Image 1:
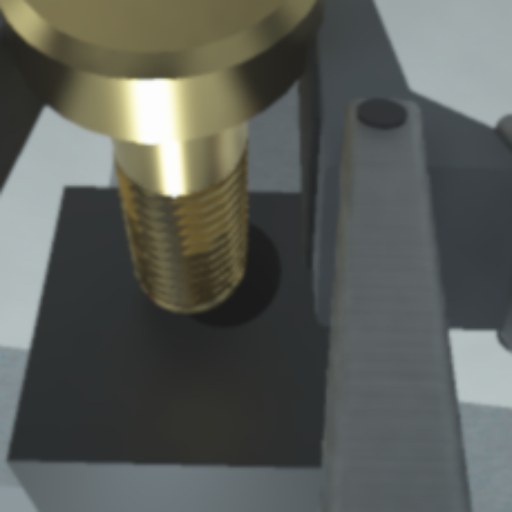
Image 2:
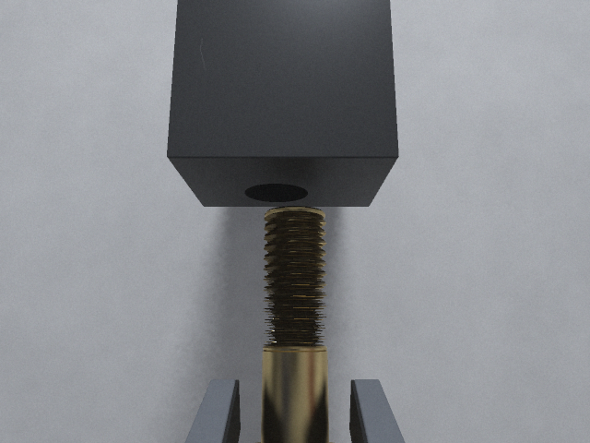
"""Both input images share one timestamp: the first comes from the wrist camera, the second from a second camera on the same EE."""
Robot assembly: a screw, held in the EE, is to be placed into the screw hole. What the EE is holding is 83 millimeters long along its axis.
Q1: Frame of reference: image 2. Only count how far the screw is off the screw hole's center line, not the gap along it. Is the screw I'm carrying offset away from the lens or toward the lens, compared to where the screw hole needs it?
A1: It's offset toward the lens.
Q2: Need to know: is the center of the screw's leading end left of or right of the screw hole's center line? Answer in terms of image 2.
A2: right
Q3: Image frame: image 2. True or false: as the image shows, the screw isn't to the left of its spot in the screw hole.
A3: True
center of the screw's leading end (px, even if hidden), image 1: (191,258)
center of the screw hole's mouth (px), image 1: (225,270)
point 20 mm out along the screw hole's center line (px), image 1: (224,218)
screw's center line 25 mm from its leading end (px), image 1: (185,188)
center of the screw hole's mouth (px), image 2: (276,193)
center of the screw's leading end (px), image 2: (295,213)
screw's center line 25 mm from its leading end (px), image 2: (295,293)
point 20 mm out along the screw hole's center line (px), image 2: (275,254)
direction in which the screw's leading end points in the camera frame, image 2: [0.00, -0.97, 0.23]
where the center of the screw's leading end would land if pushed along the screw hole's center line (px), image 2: (295,192)
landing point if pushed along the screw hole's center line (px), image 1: (192,275)
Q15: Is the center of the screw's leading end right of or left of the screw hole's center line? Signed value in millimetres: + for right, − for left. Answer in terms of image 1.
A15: -6.1
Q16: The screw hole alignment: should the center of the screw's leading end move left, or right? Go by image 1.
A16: right
